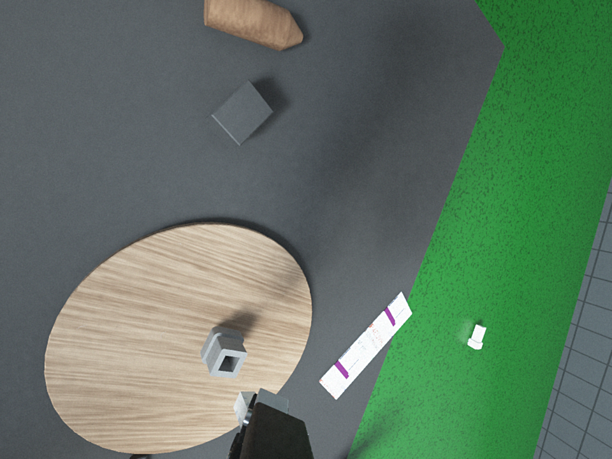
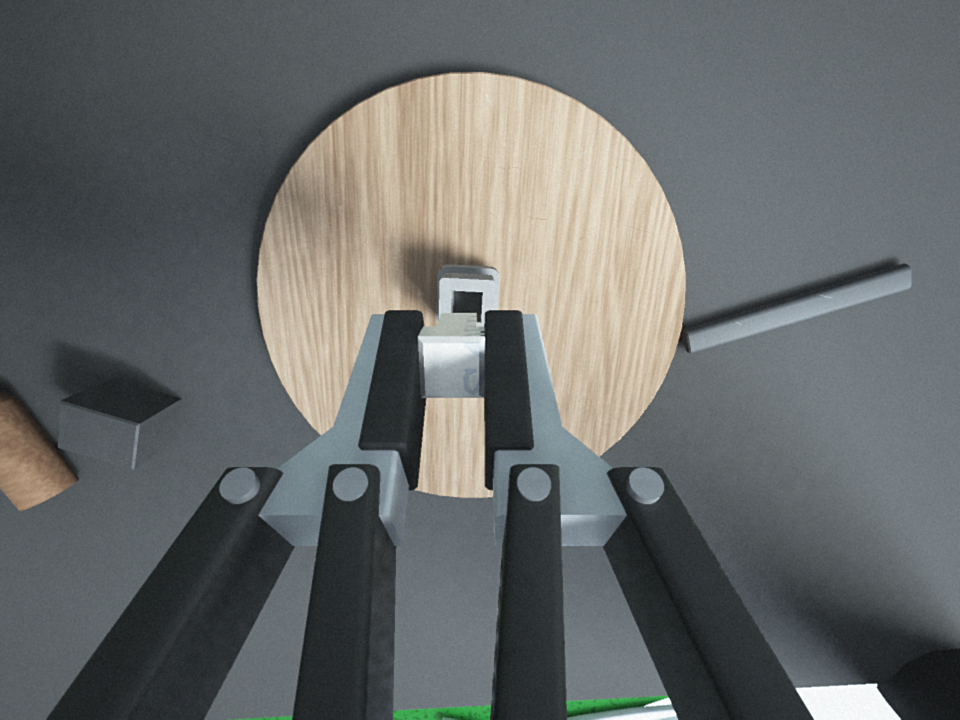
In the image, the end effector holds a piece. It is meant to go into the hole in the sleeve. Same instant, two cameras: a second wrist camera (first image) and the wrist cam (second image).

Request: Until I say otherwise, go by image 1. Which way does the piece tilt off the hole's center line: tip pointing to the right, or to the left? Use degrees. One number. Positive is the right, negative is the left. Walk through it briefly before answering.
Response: Tip at [244, 399]
10 mm back along its center line: [251, 415]
If it were straight, that would be at [251, 415]
The difference has a component of 0.0 px to the left
At about 2.41 px/mm, that's 0.0 / 2.41 = 0.0 mm
Its tail end leans asin(0.0 / 10) = 0° that way
So: 0
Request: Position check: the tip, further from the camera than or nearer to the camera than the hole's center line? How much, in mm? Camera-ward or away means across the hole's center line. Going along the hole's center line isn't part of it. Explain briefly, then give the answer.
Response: Tip at [244, 399], hole at [229, 364]
Gap along the axis ≈ 28.8 mm
Pushed straight in, it lands at [229, 362]
Its miss has a component of 1.1 px nearer to the camera
Scale that way ≈ 1.37 px/mm
Offset = 1.1 / 1.37 = 0.8 mm
So: nearer, 0.8 mm
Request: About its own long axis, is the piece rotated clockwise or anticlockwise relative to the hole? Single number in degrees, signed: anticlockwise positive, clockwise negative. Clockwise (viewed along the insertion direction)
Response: +3
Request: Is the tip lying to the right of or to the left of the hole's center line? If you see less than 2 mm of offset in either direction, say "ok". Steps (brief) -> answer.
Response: Tip at [244, 399], hole at [229, 364]
Gap along the axis ≈ 28.8 mm
Pushed straight in, it lands at [229, 362]
Its miss has a component of 1.1 px to the right
Scale that way ≈ 1.89 px/mm
Offset = 1.1 / 1.89 = 0.6 mm
So: ok
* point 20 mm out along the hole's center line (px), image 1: [238, 388]
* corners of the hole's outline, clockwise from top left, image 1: [225, 355], [240, 357], [232, 372], [217, 370]
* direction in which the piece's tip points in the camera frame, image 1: [-0.49, -0.22, 0.84]
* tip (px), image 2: [459, 329]
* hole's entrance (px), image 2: [466, 306]
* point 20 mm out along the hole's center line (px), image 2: [464, 321]
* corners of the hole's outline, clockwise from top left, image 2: [451, 290], [482, 292], [481, 322], [450, 321]
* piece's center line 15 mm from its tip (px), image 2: [455, 347]
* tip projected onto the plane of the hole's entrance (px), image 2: [463, 307]
